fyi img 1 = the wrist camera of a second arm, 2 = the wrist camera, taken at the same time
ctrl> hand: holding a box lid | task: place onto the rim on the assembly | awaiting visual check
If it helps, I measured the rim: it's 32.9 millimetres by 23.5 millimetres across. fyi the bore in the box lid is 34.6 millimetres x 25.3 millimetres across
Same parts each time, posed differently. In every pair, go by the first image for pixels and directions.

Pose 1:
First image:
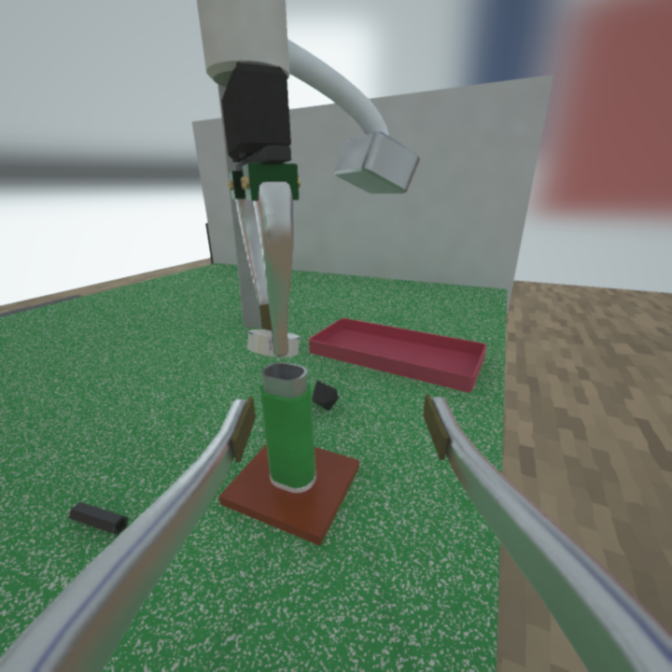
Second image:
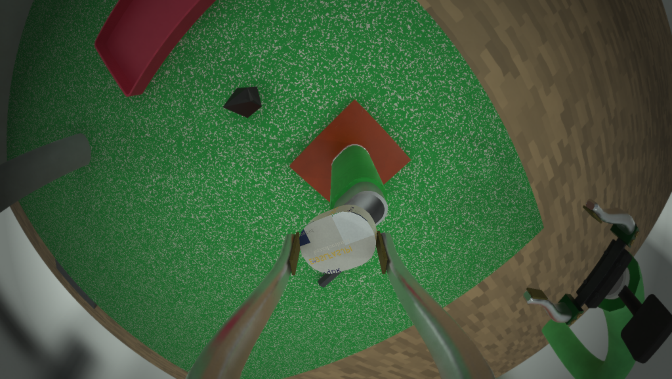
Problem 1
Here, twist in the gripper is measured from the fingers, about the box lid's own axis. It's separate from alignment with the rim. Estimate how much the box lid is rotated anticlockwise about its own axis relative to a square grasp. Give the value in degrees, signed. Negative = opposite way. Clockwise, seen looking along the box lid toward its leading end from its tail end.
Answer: 24

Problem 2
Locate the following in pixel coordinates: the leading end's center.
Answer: (272, 351)

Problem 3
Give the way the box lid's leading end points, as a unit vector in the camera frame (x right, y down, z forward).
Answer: [-0.10, 0.99, 0.13]

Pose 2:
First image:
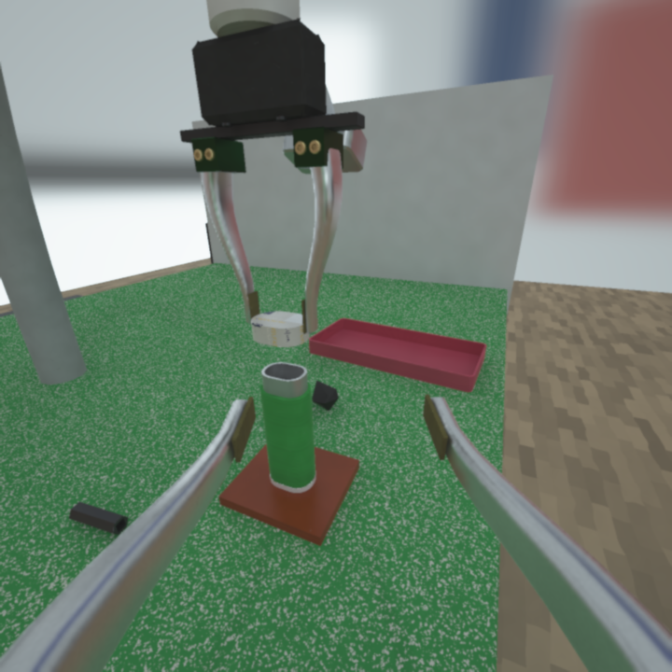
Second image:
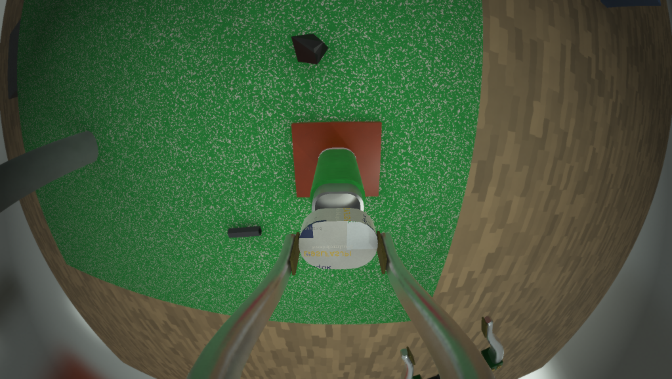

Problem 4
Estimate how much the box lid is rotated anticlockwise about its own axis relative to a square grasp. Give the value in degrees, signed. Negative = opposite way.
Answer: 0

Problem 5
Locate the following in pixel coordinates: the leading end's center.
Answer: (281, 337)

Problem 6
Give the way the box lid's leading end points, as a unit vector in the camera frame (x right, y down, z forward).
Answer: [0.01, 0.92, 0.39]

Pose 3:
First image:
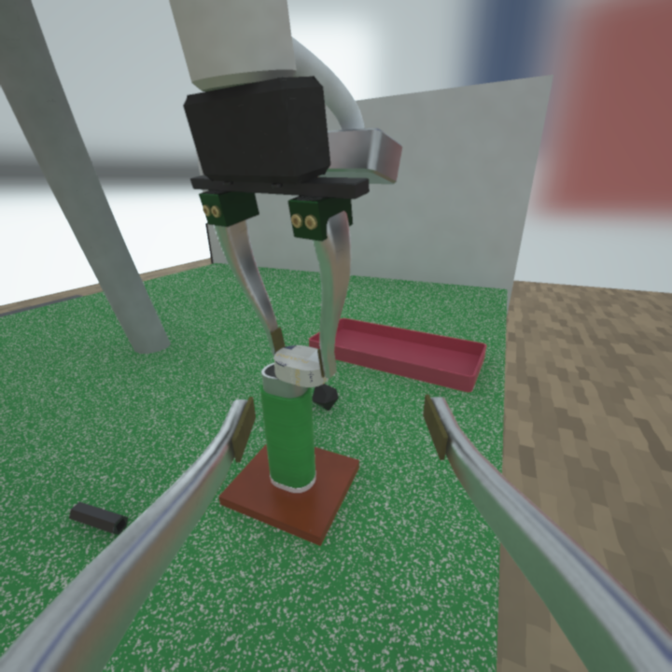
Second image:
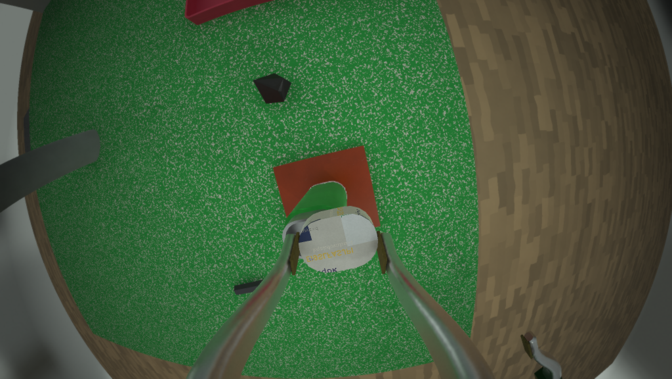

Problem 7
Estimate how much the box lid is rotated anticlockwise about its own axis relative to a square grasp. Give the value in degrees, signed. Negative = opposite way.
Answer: 12

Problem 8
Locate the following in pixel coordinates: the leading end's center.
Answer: (302, 373)

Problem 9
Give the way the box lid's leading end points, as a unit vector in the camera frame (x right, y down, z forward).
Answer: [-0.02, 0.89, 0.45]

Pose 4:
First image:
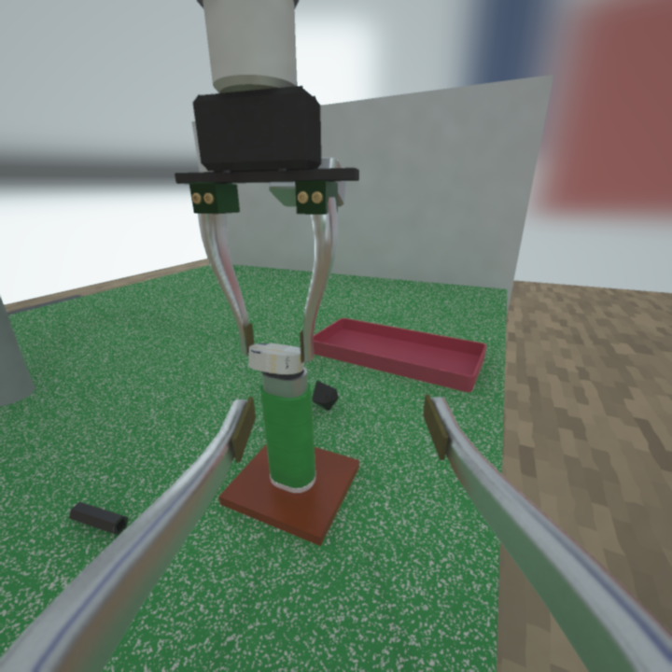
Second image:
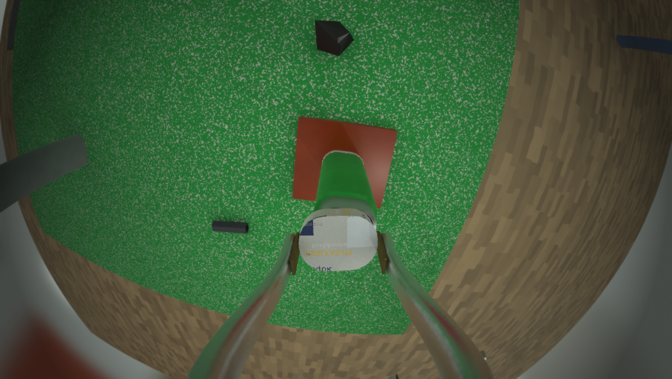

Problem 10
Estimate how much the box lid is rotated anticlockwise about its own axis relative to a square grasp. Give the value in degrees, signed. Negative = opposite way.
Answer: 0

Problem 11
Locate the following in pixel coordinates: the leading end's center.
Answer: (276, 366)

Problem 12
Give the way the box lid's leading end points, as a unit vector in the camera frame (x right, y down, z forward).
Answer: [-0.09, 0.98, 0.19]

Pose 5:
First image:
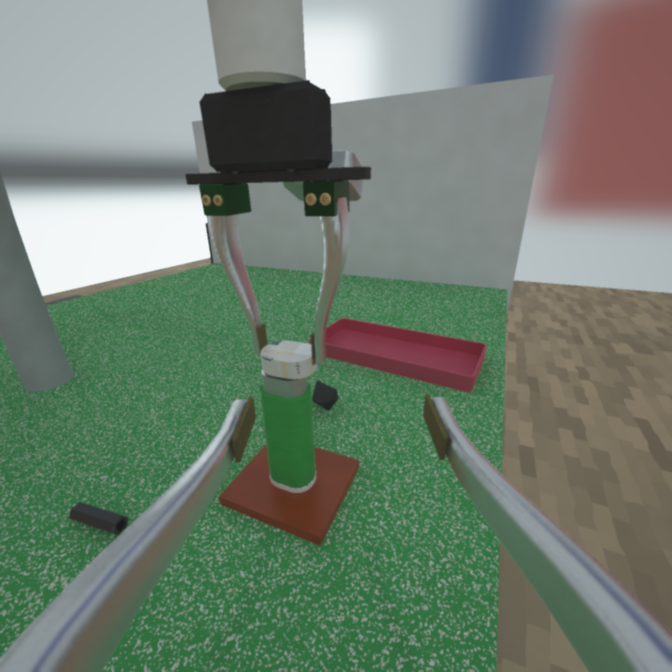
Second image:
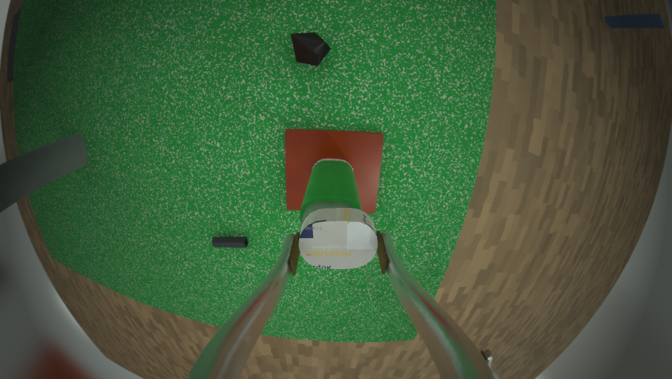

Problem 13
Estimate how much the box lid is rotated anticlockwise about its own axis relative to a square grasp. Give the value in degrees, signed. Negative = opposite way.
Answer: 0

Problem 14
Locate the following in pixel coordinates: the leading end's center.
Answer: (290, 367)

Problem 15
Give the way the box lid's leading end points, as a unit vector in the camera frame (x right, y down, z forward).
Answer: [0.03, 0.91, 0.42]

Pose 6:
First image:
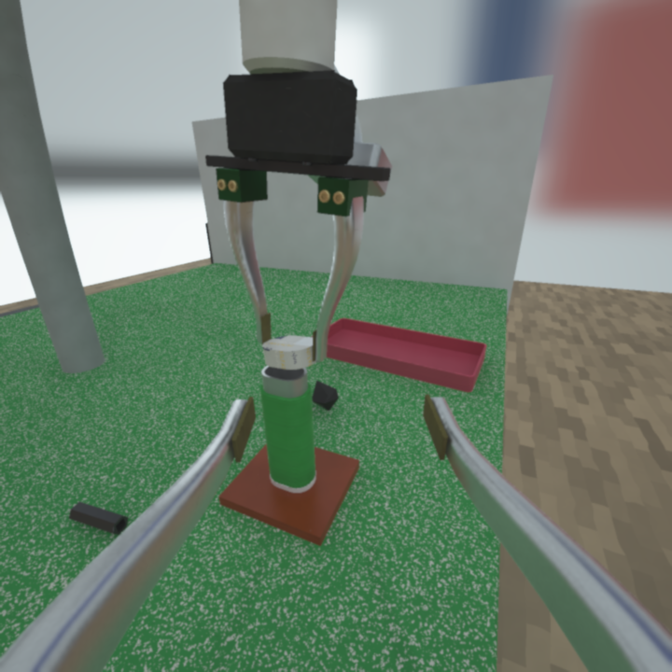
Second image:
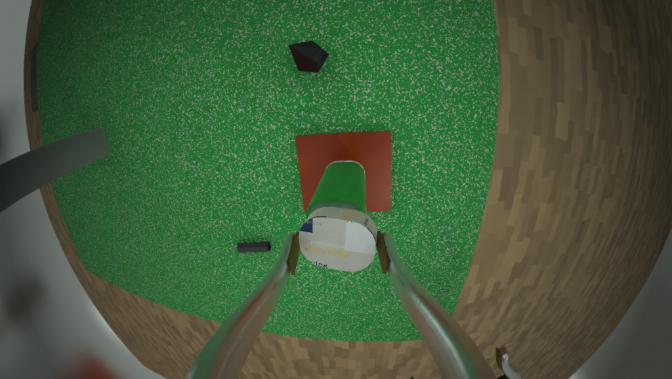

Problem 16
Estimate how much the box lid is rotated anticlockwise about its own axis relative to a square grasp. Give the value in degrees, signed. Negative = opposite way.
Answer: -4

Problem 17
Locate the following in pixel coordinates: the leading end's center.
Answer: (291, 360)

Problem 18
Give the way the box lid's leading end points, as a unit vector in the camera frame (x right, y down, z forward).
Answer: [0.10, 0.95, 0.30]
